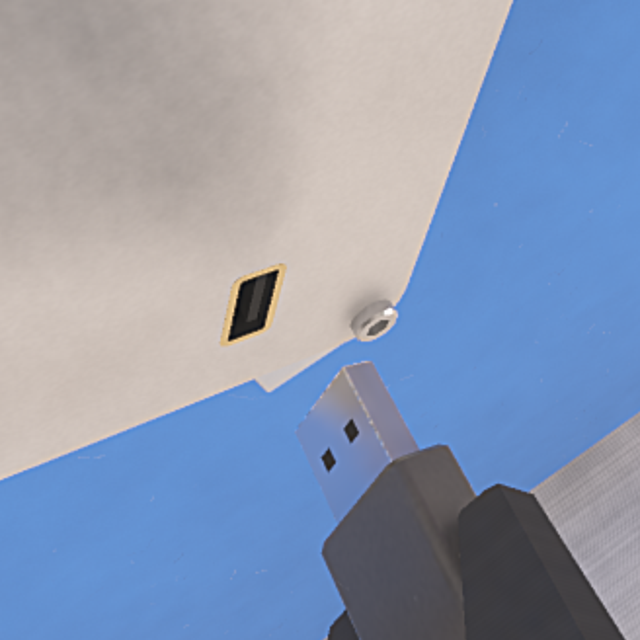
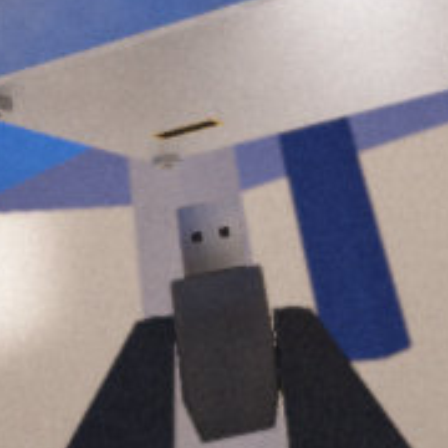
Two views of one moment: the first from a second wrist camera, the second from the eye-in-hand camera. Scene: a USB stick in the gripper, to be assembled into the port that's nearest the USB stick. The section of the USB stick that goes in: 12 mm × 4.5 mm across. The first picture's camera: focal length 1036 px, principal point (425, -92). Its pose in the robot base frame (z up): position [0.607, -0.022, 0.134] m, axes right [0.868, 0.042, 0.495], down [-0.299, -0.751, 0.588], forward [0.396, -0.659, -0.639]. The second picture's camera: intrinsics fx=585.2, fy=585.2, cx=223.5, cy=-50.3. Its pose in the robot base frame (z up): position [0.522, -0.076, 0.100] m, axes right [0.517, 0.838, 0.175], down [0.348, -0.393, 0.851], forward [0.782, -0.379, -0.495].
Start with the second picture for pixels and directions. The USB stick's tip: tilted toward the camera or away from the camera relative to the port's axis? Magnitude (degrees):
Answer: Toward, 1.3°

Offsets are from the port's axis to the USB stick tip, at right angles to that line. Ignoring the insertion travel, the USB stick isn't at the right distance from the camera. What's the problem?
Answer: It's too far from the camera.

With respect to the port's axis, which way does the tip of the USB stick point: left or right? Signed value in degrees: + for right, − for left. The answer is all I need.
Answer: 0.7

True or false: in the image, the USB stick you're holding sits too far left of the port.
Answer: False

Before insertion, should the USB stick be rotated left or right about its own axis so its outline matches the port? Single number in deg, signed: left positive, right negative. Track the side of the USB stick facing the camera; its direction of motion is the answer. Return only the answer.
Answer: 19.3

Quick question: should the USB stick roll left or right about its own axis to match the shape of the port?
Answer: Left

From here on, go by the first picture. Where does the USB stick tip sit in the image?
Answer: (332, 395)

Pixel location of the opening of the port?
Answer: (252, 305)

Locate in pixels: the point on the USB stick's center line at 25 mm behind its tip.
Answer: (444, 619)

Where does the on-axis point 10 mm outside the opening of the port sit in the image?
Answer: (286, 378)

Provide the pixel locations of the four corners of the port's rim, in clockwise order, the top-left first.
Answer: (240, 281), (279, 268), (264, 328), (226, 342)

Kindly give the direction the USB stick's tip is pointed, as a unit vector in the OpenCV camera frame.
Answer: [-0.50, -0.60, 0.62]

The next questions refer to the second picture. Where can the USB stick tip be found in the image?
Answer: (206, 203)

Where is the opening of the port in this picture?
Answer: (187, 129)

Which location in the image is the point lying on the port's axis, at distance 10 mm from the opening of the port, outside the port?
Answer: (194, 180)

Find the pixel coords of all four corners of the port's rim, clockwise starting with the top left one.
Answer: (154, 135), (211, 119), (219, 124), (164, 138)

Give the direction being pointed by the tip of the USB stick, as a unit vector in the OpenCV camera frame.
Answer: [-0.16, -0.86, 0.48]

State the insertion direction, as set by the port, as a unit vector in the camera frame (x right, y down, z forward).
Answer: [-0.18, -0.85, 0.49]

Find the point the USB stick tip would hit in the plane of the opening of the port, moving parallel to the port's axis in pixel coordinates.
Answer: (195, 132)

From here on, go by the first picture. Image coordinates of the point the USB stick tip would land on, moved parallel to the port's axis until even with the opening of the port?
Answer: (282, 293)

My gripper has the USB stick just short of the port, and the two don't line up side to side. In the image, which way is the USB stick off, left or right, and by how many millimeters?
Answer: Right, 3.8 mm

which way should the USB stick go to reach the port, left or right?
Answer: left

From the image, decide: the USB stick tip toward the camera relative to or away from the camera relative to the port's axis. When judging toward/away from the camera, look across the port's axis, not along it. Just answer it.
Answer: Away

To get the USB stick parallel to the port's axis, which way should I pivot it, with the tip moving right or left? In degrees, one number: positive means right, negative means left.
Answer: 0.5
